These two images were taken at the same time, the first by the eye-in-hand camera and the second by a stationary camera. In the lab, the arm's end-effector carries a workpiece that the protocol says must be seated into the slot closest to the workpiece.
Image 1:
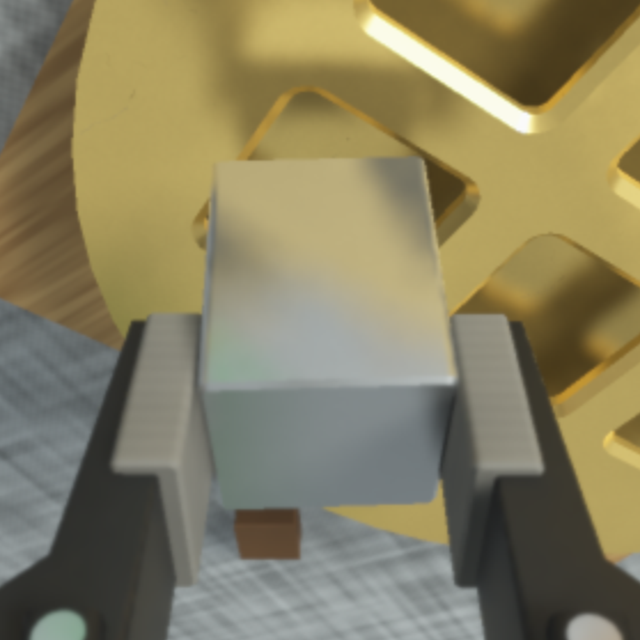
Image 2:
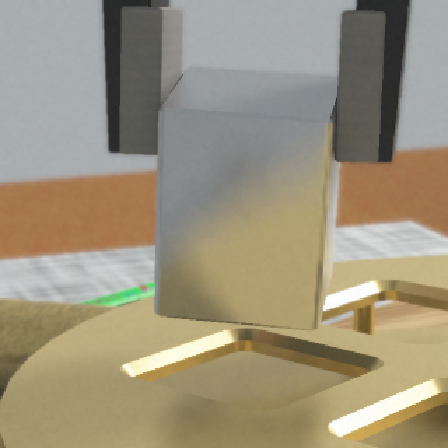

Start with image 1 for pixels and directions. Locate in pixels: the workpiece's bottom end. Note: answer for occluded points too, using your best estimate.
(318, 231)
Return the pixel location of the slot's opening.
(332, 216)
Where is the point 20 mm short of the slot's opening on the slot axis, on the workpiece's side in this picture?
(328, 295)
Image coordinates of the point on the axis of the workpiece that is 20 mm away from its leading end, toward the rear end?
(323, 333)
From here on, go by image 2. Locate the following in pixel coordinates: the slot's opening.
(251, 365)
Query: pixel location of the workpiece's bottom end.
(246, 293)
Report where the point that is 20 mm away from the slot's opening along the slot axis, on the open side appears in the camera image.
(251, 262)
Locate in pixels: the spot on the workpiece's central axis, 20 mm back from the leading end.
(250, 193)
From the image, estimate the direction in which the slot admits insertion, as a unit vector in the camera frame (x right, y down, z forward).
[0.03, 0.96, 0.29]
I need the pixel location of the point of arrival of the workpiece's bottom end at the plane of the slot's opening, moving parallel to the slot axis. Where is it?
(246, 355)
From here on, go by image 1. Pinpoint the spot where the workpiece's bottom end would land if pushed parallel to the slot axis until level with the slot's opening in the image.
(321, 185)
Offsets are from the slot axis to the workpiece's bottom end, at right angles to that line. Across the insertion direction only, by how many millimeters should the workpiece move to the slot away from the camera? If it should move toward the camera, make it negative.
+6.2 mm
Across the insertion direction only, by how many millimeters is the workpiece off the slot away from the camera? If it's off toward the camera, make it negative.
-6.2 mm
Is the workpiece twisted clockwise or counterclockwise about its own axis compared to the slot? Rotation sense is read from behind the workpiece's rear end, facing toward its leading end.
Counterclockwise
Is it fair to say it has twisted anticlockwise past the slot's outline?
Yes
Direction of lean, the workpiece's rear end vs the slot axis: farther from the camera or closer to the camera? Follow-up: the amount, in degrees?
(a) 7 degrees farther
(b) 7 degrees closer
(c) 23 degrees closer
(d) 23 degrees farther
a
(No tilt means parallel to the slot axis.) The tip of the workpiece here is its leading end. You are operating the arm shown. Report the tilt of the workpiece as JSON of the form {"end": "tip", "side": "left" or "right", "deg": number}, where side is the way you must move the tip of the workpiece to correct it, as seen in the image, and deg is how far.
{"end": "tip", "side": "right", "deg": 4}
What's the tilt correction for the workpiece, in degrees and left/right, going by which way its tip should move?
4° right
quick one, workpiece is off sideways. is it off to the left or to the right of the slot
to the left
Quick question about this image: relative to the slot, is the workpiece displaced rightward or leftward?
It's displaced leftward.
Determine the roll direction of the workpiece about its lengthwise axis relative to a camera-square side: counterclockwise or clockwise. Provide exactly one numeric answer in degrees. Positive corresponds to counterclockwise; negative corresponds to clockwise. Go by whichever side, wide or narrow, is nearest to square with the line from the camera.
-1
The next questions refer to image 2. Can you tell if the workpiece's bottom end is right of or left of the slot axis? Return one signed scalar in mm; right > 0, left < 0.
-1.0
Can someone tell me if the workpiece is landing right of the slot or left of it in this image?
It's landing left of it.
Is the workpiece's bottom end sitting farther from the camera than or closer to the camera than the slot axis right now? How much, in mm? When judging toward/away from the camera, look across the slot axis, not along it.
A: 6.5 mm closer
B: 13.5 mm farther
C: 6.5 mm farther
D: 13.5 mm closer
C
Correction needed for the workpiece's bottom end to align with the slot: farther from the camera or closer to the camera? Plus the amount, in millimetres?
6.5 mm closer
